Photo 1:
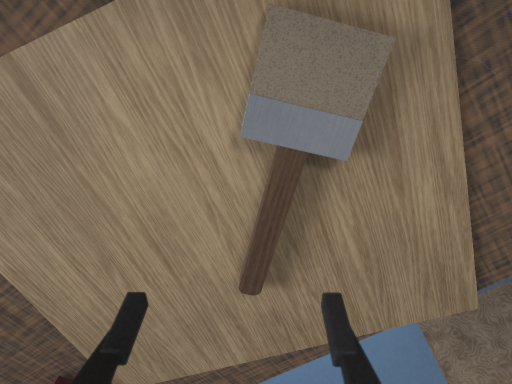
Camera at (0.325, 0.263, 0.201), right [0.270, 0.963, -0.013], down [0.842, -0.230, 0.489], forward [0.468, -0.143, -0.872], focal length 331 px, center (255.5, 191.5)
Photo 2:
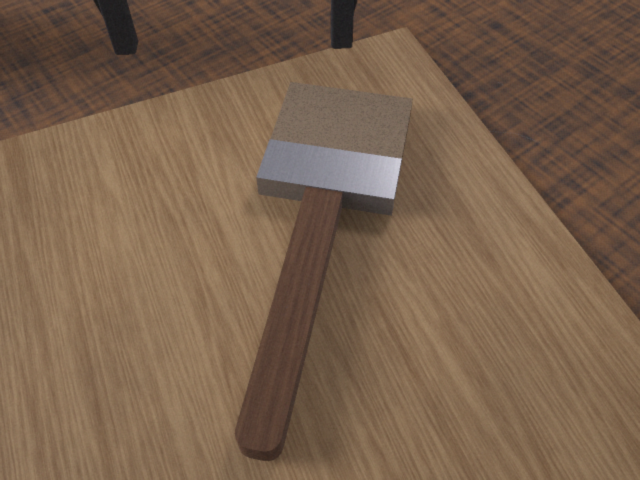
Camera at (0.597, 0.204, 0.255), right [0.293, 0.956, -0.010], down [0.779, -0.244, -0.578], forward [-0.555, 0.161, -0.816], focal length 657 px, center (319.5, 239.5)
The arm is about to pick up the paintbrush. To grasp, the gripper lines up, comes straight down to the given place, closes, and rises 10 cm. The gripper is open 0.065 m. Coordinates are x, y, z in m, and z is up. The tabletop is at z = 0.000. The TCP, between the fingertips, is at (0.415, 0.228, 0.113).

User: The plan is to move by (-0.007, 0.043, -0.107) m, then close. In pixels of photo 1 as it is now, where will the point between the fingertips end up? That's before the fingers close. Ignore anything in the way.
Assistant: (307, 147)

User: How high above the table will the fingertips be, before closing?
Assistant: 0.006 m

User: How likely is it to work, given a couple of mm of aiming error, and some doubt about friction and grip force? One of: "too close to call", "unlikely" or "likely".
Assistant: likely

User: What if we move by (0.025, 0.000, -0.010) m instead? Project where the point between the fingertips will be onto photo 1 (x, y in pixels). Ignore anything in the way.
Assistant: (253, 321)
